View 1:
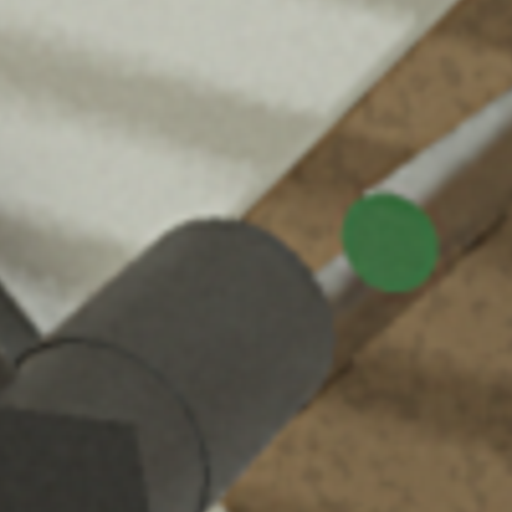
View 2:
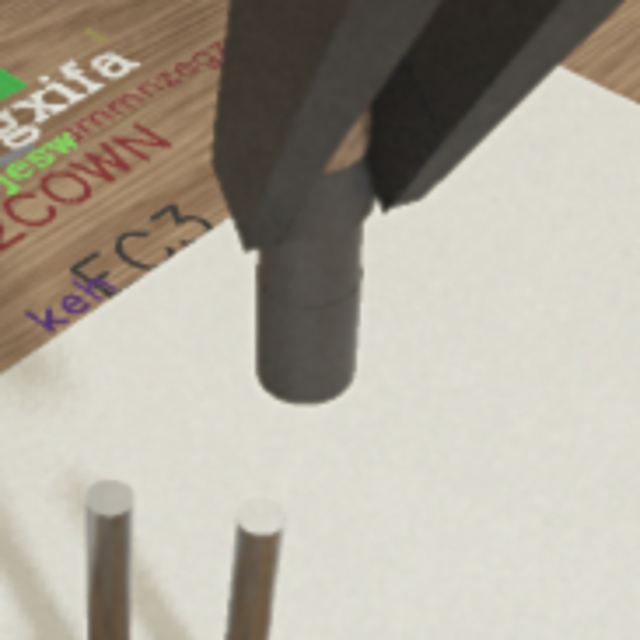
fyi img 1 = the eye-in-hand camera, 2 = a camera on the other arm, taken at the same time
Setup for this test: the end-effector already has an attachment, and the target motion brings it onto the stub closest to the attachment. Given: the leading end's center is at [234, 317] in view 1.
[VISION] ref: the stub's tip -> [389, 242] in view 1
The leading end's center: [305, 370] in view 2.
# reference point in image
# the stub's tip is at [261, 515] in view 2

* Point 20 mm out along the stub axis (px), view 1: [284, 325]
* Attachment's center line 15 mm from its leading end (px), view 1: [133, 416]
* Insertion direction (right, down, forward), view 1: [0.43, -0.20, 0.88]
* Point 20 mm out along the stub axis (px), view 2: [271, 428]
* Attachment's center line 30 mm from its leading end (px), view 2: [311, 212]
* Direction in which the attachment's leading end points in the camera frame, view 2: [0.06, 0.57, 0.82]
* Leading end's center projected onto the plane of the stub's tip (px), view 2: [286, 508]
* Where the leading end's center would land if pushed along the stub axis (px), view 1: [402, 190]

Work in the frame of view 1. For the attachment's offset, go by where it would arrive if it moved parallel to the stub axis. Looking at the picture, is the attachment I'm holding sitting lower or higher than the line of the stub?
higher

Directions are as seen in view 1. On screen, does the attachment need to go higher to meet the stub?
No

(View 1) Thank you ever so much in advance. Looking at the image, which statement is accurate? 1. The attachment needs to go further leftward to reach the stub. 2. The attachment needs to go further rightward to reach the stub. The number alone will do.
1

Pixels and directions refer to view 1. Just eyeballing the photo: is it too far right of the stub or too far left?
It's too far right.

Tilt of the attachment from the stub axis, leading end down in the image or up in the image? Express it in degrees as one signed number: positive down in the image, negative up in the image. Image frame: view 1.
-5

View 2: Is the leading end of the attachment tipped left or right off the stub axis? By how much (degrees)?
Right, 4°

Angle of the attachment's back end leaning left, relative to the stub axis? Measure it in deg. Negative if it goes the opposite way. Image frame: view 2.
4
